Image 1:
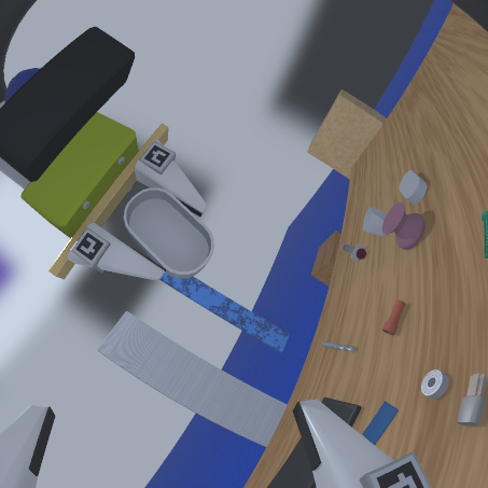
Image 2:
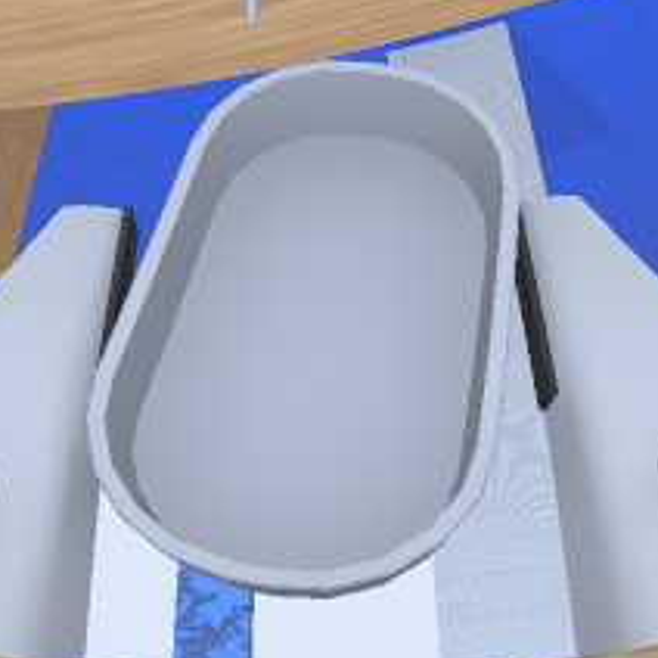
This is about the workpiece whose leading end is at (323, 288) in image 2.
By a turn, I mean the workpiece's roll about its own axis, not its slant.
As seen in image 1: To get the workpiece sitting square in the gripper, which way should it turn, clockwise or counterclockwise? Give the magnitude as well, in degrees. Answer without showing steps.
Counterclockwise, 13°

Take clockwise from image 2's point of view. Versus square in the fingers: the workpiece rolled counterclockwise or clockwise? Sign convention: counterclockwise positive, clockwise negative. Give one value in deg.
-13

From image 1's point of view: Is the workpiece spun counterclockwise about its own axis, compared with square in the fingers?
No
